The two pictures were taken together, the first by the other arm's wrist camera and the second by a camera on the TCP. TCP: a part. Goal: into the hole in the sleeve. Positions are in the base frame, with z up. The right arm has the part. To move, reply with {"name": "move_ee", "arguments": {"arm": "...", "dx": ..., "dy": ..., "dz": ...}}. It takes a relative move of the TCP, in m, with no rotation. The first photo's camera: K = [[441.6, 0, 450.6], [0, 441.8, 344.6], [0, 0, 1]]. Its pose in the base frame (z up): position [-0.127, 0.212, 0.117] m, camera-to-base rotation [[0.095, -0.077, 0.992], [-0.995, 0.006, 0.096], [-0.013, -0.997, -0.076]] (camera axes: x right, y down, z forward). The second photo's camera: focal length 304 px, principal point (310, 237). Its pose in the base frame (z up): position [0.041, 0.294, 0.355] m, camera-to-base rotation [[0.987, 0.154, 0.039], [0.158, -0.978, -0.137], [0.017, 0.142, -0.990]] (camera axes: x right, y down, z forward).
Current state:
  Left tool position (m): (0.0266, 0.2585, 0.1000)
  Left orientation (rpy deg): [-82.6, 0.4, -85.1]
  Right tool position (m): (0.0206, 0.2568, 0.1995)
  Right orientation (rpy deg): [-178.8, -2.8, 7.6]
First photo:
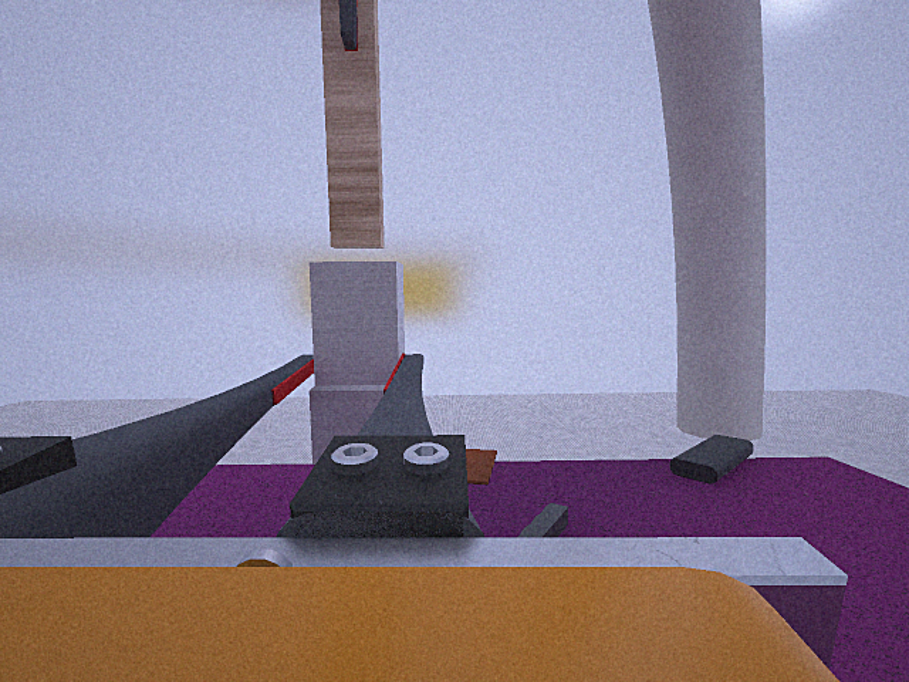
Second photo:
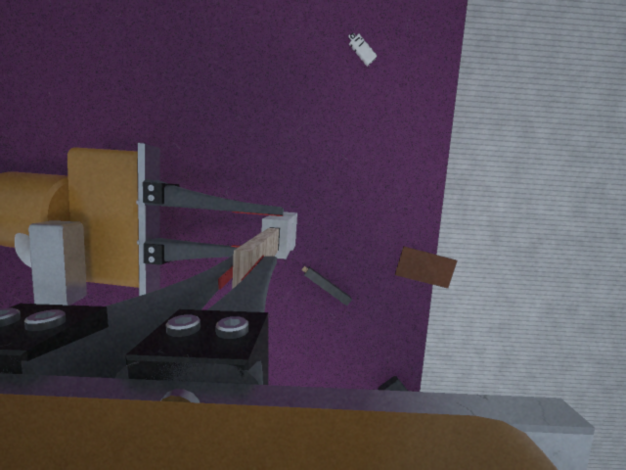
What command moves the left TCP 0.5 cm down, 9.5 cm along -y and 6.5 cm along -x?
{"name": "move_ee", "arguments": {"arm": "left", "dx": -0.0650, "dy": -0.0950, "dz": -0.0050}}
